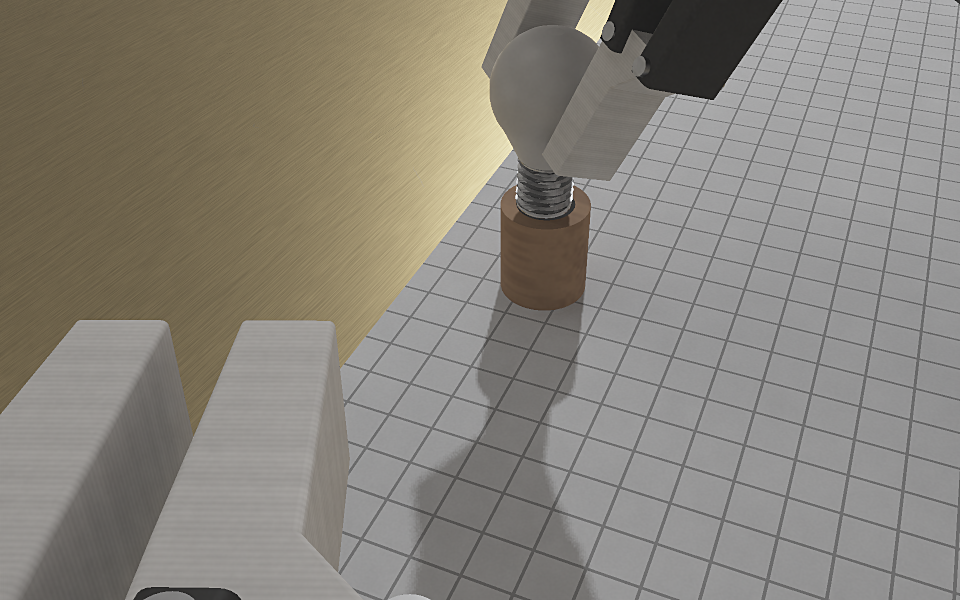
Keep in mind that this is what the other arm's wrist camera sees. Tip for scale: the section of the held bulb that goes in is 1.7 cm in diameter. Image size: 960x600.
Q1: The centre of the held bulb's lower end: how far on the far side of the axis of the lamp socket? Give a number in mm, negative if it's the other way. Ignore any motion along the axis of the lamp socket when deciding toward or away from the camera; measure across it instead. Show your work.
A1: Bottom at (543, 203), lamp socket at (545, 203)
Gap along the axis ≈ 2.8 mm
Pushed straight in, it lands at (543, 211)
Its miss has a component of 7.6 px closer to the camera
Scale that way ≈ 1.86 px/mm
Offset = 7.6 / 1.86 = 4.1 mm
So: -4.1

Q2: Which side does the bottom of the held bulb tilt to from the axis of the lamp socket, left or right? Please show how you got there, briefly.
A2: Bottom at (543, 203)
50 mm back along its center line: (554, 46)
If it were straight, that would be at (548, 44)
The difference has a component of 5.7 px right
At about 3.81 px/mm, that's 5.7 / 3.81 = 1.5 mm
Its tail end leans asin(1.5 / 50) = 2° that way, so its bottom points left
So: left

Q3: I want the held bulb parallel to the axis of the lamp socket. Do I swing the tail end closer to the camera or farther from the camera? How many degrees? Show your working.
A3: If it were straight, the held bulb would be seen about 57° from end-on
It's seen about 55° from end-on
Its tail end leans 57 - 55 = 2° closer to the camera, so its bottom points farther from the camera
So: 2° farther

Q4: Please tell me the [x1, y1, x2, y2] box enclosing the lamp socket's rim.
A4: [516, 187, 575, 220]

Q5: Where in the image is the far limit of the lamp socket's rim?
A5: (546, 187)

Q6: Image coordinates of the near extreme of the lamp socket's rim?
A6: (545, 220)
